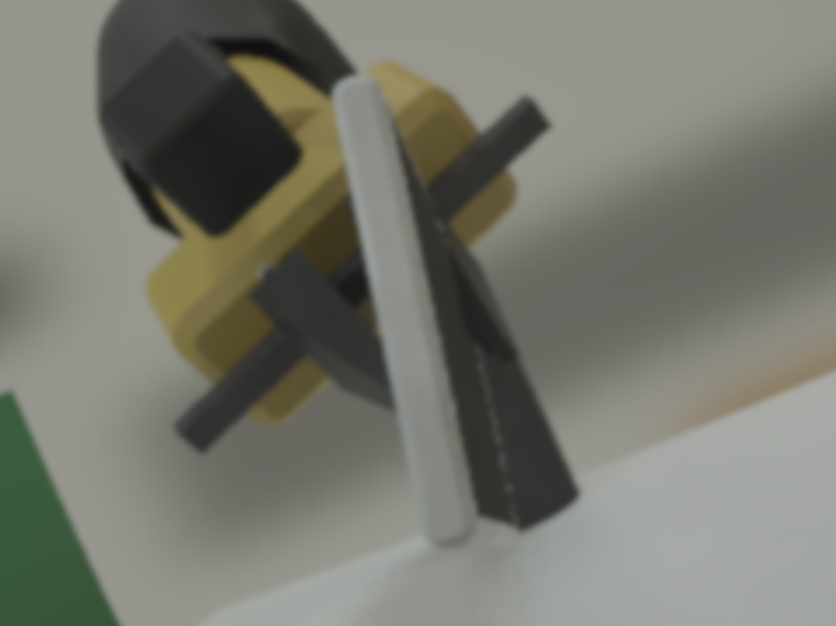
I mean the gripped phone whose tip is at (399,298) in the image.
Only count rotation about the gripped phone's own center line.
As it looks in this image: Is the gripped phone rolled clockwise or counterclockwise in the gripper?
Clockwise
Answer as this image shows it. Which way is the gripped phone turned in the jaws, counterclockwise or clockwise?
Clockwise
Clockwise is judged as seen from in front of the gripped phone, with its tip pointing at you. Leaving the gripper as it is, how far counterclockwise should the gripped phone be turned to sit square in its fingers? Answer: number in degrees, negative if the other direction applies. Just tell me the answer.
31
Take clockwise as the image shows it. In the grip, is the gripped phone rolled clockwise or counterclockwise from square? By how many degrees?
Clockwise, 31°
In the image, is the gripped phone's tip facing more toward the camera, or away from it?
Toward
